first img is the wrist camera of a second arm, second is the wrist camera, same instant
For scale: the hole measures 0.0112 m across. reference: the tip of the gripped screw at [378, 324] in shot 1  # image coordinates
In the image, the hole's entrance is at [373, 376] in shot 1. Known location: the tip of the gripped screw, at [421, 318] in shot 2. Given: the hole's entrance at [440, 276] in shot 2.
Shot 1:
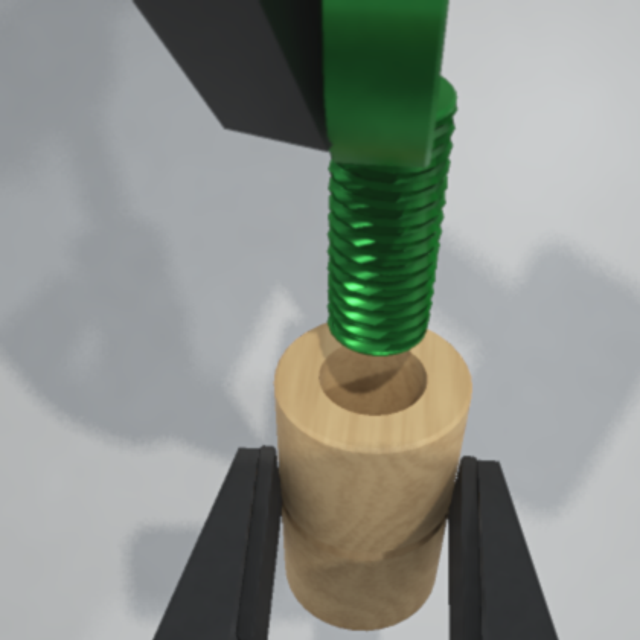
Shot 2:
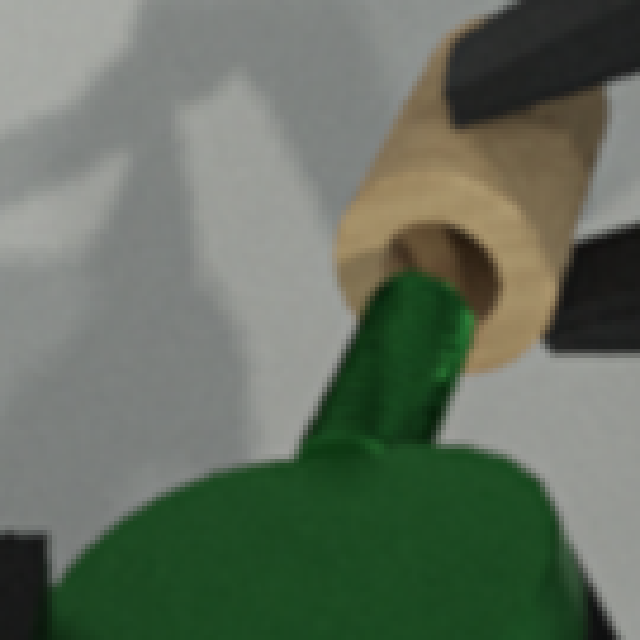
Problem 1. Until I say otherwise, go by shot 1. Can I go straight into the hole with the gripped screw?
Yes. It's lined up and straight, so slide it straight in.
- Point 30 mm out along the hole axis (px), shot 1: [392, 84]
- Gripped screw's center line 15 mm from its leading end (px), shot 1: [387, 183]
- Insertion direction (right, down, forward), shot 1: [0.00, 0.65, 0.76]
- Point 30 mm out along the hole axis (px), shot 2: [347, 496]
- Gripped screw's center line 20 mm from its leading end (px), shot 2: [359, 467]
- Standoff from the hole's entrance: 6.8 mm
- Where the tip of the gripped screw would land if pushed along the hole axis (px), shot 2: [439, 275]
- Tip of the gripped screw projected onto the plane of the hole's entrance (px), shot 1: [374, 376]
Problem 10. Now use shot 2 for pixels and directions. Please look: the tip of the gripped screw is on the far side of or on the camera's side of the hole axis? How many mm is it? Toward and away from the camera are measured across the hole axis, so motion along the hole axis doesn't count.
0.1 mm to the camera's side
